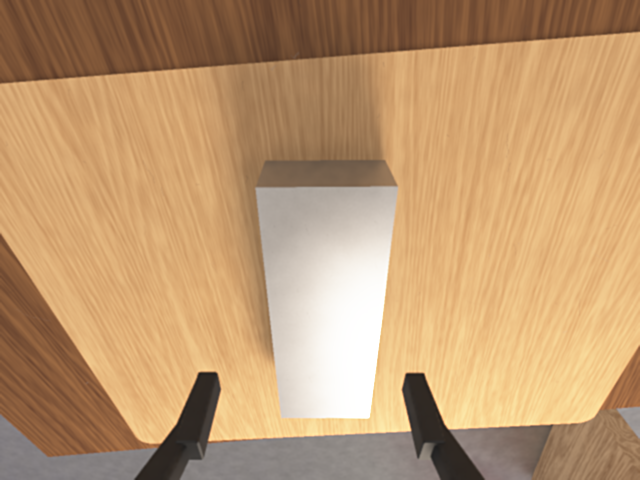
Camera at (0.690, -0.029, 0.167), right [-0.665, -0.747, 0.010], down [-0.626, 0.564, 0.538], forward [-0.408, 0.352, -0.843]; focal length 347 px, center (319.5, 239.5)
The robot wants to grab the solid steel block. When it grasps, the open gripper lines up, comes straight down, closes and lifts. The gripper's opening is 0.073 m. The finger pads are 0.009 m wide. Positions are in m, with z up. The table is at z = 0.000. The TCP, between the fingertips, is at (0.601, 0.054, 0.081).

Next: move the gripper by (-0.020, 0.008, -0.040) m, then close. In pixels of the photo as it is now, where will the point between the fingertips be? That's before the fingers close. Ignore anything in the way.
(327, 338)

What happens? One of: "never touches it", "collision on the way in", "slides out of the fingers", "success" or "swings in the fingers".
never touches it
